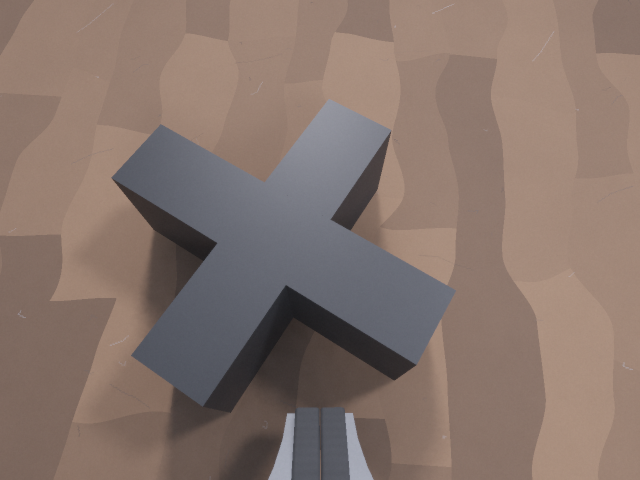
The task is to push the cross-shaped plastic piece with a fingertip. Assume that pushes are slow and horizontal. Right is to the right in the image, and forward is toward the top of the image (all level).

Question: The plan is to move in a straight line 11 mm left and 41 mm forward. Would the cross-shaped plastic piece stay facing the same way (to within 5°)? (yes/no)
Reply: yes

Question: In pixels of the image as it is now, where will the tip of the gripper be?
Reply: [283, 275]

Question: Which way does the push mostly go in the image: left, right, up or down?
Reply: up

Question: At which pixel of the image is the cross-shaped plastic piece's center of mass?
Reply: [280, 255]
